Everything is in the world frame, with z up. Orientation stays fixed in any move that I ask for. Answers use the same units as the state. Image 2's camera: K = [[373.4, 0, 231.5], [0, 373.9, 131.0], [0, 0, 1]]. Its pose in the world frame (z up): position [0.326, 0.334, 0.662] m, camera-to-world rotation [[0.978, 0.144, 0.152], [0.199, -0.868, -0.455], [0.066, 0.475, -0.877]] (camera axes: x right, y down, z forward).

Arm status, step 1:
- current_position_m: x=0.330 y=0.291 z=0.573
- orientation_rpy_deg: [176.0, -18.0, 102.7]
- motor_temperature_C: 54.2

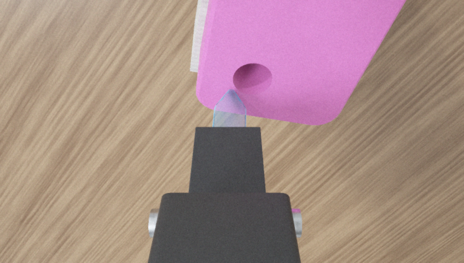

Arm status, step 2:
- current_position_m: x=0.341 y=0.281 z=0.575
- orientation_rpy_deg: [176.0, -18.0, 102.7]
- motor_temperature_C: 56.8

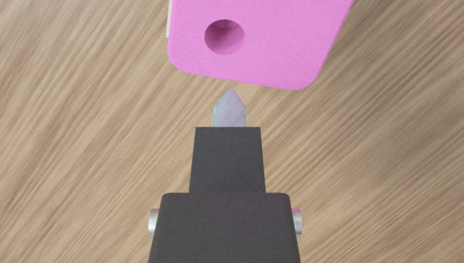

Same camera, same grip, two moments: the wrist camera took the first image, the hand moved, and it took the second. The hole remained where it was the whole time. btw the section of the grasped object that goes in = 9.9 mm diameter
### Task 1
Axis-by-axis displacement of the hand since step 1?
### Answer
x=0.011 y=-0.010 z=0.002
